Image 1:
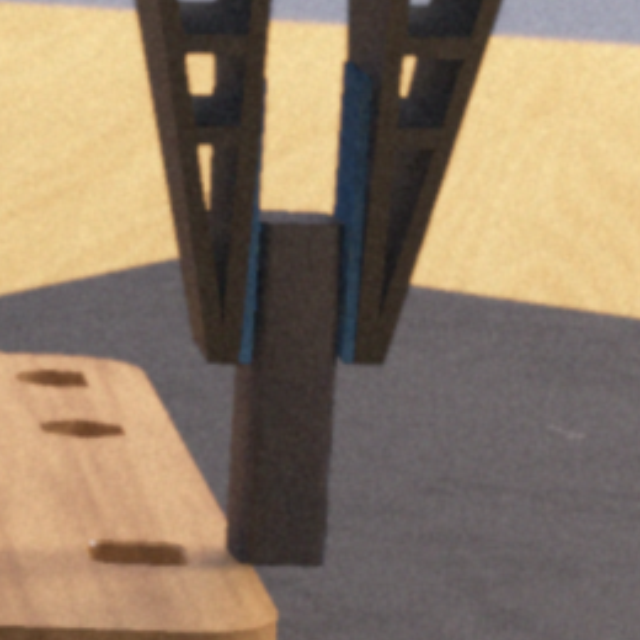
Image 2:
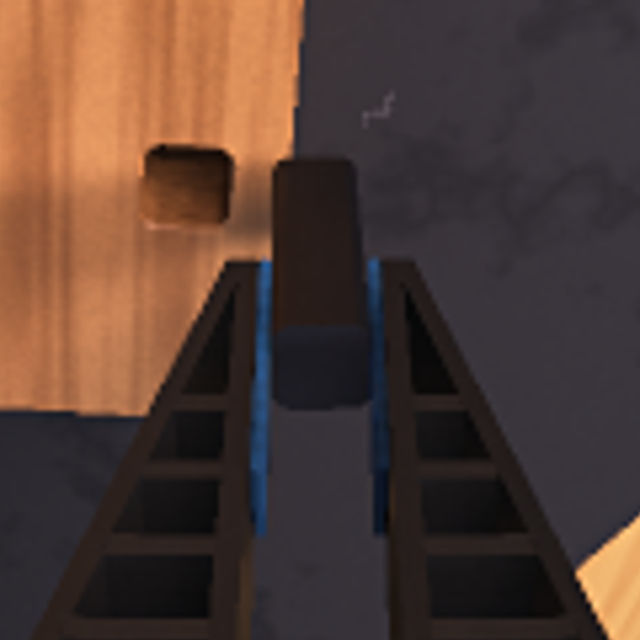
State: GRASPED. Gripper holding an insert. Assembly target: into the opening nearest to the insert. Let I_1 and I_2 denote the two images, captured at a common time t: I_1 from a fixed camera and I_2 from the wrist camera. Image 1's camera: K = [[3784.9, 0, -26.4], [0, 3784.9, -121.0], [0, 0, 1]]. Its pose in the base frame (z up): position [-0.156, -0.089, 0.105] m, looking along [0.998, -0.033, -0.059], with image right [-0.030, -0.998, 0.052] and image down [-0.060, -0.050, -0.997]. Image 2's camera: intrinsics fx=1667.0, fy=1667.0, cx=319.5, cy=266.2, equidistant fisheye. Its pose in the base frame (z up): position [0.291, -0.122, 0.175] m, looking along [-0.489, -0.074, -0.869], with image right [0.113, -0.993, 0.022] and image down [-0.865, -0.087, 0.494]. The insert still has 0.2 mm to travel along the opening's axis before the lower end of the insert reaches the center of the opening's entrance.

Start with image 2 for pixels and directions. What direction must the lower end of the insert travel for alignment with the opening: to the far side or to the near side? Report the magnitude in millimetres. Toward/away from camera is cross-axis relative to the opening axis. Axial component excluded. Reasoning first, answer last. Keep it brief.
Image 2: tip at x=314, y=194, opening at x=186, y=188
Image 1: tip at x=274, y=555, opening at x=137, y=552
Let g be the gap along the axis, d the offset away from image 2's camera, and s the offset to the right in image 2
s ≈ 13.6 mm
In image 2 it looks -0.8 mm out along the axis: 0.46 g + 0.89 d - 0.08 s = -0.8
In image 1 it looks 0.6 mm out along the axis: 0.97 g - 0.23 d + 0.03 s = 0.6
Solving: g = 0.2 mm, d = 0.2 mm
Final answer: 0.2 mm to the near side
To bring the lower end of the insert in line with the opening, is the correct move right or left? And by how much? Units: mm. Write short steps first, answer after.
Tip at x=314, y=194, opening at x=186, y=188
Gap along the axis ≈ 0.2 mm
Pushed straight in, it lands at x=314, y=194
Its miss has a component of 128.3 px right
Scale that way ≈ 9.44 px/mm
Offset = 128.3 / 9.44 = 13.6 mm
Final answer: 13.6 mm left
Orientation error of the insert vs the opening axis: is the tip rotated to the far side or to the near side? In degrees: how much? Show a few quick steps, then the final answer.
Tip at x=314, y=194
30 mm back along its center line: x=320, y=346
If it were straight, that would be at x=320, y=346
The difference has a component of 0.0 px to the near side
At about 9.36 px/mm, that's 0.0 / 9.36 = 0.0 mm
Its back end leans asin(0.0 / 30) = 0° that way
Final answer: 0°
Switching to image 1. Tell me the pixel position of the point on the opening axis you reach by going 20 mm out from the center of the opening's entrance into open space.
x=148, y=350
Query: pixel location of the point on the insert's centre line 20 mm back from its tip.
x=286, y=354
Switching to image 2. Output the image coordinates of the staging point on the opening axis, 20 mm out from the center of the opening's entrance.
x=176, y=283
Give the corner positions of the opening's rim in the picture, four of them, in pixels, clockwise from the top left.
x=143, y=145, x=233, y=151, x=228, y=230, x=140, y=224
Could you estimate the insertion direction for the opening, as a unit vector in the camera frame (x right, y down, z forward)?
[-0.02, -0.49, 0.87]
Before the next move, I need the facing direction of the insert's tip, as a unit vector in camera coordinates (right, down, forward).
[-0.02, -0.49, 0.87]
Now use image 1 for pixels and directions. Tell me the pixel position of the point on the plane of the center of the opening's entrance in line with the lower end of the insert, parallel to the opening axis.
x=274, y=557
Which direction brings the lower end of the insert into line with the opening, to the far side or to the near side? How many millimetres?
2.1 mm to the near side
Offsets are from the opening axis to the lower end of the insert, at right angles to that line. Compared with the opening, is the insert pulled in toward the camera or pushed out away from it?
Pushed out
